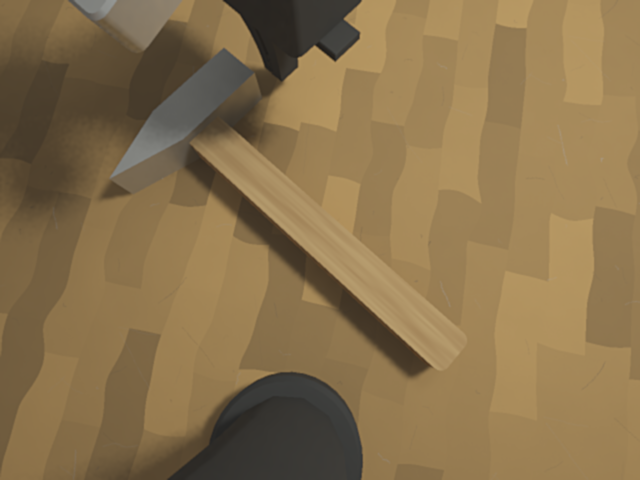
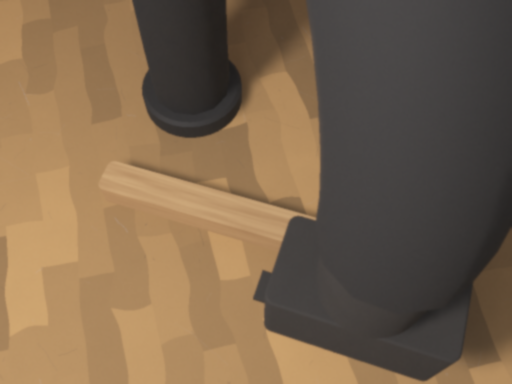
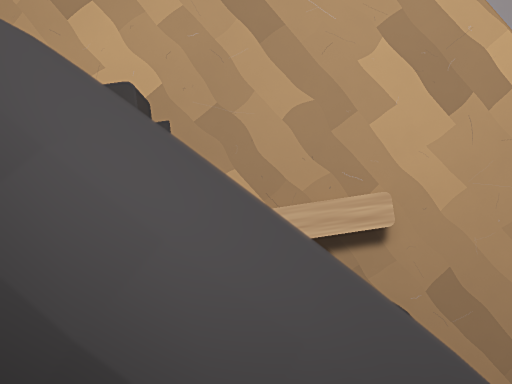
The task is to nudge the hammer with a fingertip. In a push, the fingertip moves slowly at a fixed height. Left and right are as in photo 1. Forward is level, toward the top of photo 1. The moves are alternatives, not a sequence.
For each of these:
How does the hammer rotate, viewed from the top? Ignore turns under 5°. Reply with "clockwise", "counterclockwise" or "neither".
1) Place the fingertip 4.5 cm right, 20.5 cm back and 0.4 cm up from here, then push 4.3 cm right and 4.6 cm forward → counterclockwise
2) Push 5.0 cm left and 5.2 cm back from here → neither
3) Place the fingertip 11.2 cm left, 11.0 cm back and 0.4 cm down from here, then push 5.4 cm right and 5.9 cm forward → clockwise
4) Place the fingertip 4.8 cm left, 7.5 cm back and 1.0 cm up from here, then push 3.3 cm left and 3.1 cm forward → clockwise
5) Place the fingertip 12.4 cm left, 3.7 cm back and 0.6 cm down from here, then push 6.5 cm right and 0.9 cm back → neither
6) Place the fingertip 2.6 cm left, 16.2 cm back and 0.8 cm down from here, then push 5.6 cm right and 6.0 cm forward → counterclockwise
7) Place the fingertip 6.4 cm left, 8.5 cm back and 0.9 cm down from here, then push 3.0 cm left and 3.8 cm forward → clockwise
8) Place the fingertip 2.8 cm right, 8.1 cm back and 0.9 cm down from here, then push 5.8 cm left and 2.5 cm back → clockwise
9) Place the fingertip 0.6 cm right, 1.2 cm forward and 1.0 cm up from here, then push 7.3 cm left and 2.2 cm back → counterclockwise
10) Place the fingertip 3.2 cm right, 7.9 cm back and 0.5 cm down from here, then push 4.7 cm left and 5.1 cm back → clockwise
